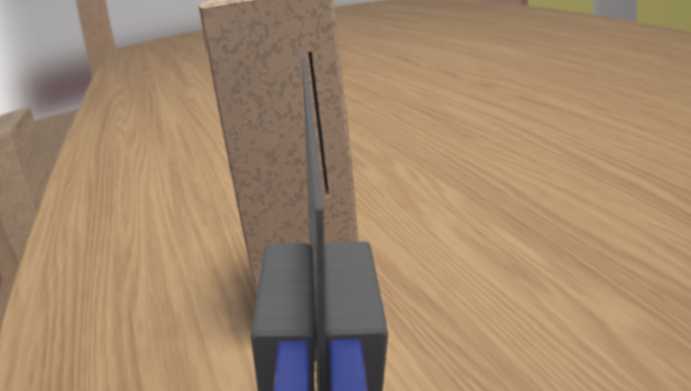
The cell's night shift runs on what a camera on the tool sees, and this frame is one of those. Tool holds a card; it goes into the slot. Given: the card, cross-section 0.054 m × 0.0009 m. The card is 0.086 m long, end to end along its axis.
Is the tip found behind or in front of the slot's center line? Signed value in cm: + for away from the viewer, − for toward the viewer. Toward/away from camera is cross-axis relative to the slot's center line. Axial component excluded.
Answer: -0.50
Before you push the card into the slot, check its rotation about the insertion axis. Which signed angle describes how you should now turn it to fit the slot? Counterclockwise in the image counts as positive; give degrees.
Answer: +5°
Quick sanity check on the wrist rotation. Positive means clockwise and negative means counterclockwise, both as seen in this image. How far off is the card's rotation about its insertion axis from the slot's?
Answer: 5°
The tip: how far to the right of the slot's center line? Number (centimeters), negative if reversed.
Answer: -0.46
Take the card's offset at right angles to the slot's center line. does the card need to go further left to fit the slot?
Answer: no
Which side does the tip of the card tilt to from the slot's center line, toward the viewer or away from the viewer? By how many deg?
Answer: 0°
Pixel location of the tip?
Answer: x=307, y=148
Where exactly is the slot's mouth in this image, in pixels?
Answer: x=319, y=127
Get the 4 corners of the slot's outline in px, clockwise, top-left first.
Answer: x=308, y=55, x=312, y=54, x=329, y=193, x=325, y=194
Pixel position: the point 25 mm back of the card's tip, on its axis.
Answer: x=310, y=185
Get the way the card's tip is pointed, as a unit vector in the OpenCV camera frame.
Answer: [0.01, -0.38, 0.92]
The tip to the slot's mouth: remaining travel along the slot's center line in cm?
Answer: 3.14 cm
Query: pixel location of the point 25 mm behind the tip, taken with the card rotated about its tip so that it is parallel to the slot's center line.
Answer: x=310, y=185
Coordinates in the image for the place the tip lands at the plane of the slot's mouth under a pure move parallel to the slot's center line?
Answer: x=305, y=115
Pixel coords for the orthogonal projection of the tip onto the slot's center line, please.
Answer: x=324, y=162
